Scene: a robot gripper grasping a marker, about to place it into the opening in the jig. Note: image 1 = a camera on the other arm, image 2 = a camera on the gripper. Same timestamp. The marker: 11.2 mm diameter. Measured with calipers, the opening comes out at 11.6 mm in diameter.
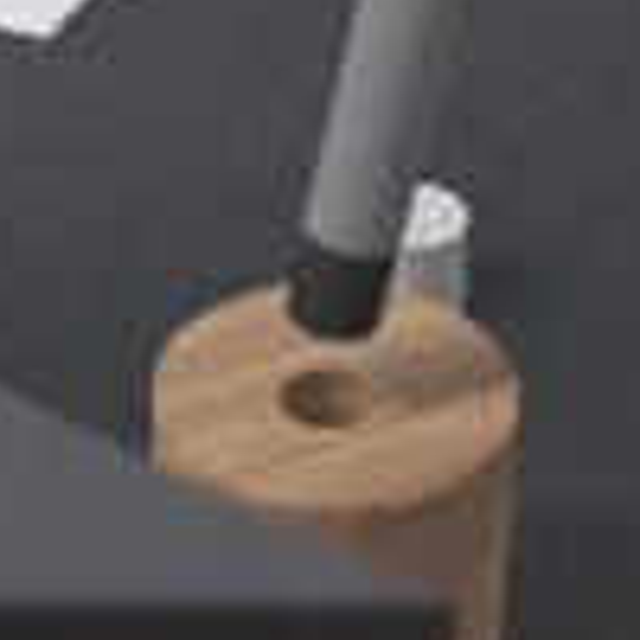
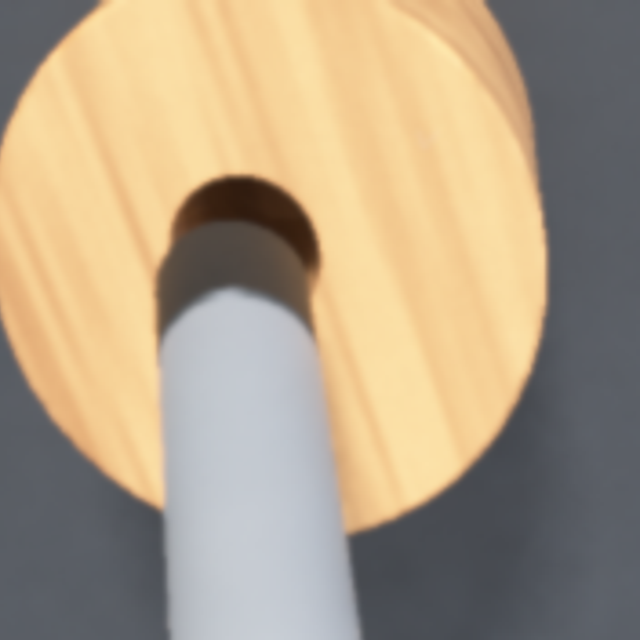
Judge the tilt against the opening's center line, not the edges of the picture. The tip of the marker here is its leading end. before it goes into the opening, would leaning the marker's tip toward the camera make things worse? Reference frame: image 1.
yes
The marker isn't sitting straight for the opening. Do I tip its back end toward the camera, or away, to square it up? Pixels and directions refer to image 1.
Toward
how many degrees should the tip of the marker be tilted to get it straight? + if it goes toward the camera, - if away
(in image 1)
-11°
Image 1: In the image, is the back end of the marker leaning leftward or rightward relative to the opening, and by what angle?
Rightward, 12°
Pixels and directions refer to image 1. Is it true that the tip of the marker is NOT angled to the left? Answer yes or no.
no
